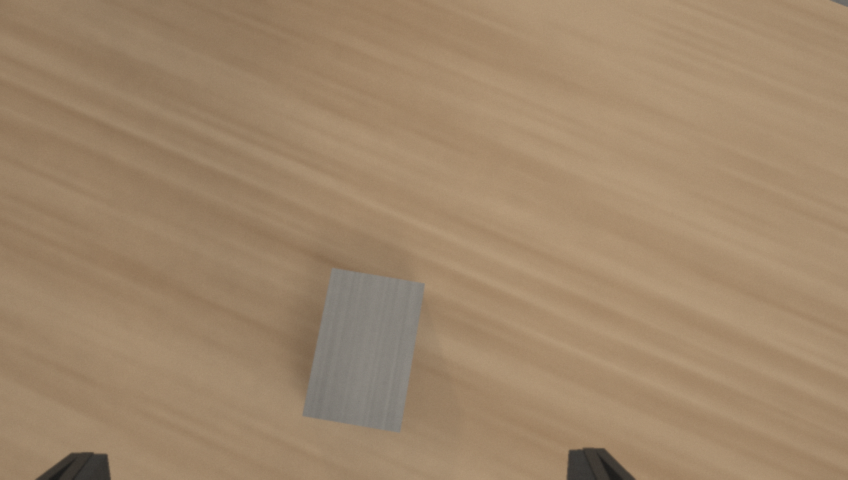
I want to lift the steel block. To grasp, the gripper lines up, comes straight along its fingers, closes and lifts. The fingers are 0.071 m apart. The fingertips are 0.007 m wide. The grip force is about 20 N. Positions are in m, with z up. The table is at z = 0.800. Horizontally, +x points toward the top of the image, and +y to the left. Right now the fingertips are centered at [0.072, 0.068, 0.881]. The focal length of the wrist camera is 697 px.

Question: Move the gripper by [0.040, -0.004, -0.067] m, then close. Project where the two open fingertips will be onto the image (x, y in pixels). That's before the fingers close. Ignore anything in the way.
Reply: [246, 289] and [516, 288]

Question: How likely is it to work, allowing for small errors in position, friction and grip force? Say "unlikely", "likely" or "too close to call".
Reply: likely

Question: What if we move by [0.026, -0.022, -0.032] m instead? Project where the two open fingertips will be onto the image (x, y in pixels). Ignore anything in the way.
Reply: [292, 330] and [629, 328]

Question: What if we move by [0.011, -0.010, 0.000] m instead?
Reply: [185, 401] and [627, 398]

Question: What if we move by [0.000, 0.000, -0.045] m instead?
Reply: [196, 454] and [521, 451]
